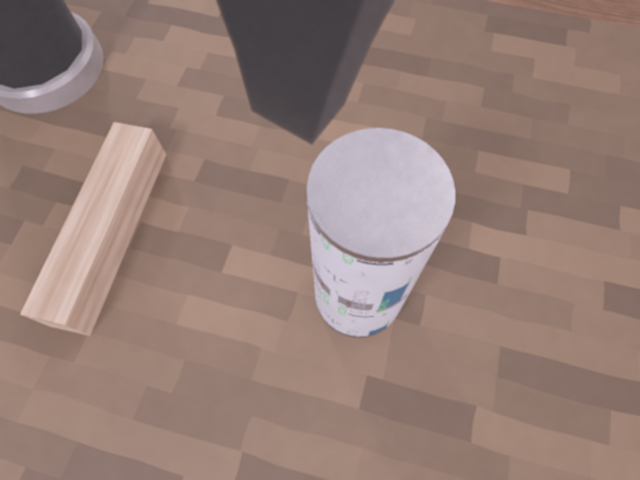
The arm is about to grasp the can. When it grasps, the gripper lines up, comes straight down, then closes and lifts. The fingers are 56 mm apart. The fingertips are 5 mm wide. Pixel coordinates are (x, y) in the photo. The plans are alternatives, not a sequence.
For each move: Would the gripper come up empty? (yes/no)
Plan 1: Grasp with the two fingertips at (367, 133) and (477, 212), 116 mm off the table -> yes
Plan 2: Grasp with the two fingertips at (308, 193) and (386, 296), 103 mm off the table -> no
